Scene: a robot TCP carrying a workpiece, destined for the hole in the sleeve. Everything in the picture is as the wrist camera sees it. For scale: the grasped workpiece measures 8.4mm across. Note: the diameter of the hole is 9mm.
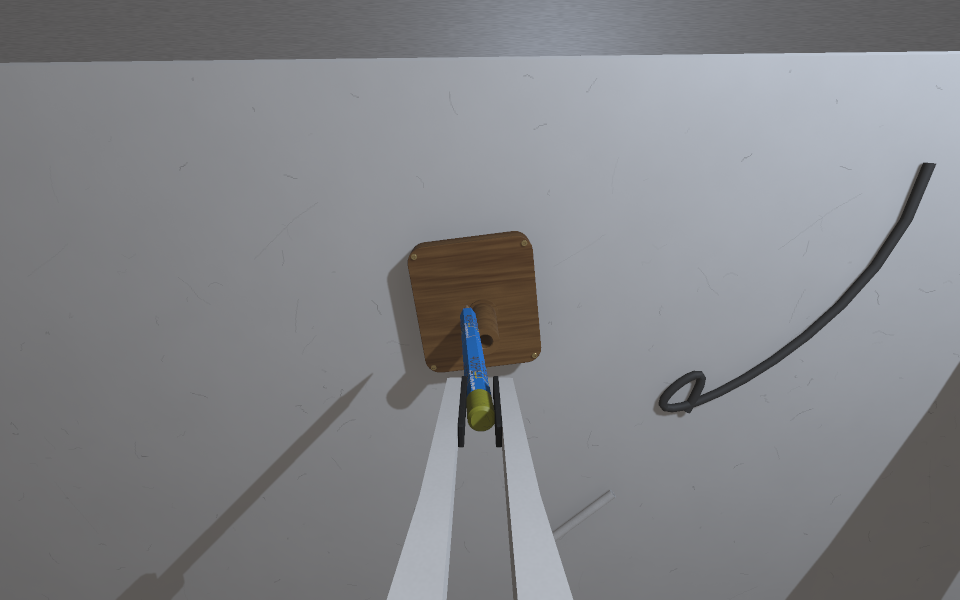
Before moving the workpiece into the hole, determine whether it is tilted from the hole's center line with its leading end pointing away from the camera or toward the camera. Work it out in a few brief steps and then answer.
If it were straight, the workpiece would be seen about 21° from end-on
It's seen about 15° from end-on
Its rear end leans 21 - 15 = 6° toward the camera, so its leading end points away from the camera
So: Away
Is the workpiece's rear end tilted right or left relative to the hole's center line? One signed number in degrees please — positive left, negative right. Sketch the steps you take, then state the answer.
Leading end at (466, 306)
50 mm back along its center line: (470, 332)
If it were straight, that would be at (465, 342)
The difference has a component of 4.7 px right
At about 2.09 px/mm, that's 4.7 / 2.09 = 2.2 mm
Its rear end leans asin(2.2 / 50) = 3° that way, so its leading end points left
So: -3
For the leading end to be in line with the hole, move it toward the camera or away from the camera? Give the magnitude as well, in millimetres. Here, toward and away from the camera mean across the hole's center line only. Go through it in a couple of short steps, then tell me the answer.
Leading end at (466, 306), hole at (485, 341)
Gap along the axis ≈ 5.2 mm
Pushed straight in, it lands at (466, 302)
Its miss has a component of 39.3 px toward the camera
Scale that way ≈ 1.53 px/mm
Offset = 39.3 / 1.53 = 25.7 mm
So: 25.7 mm away
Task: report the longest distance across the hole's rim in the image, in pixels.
15
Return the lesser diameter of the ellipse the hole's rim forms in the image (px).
13
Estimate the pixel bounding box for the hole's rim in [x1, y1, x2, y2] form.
[477, 335, 492, 348]
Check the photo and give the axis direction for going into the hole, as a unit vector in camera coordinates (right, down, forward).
[-0.02, -0.34, 0.94]
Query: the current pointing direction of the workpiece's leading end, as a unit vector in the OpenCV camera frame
[-0.06, -0.24, 0.97]
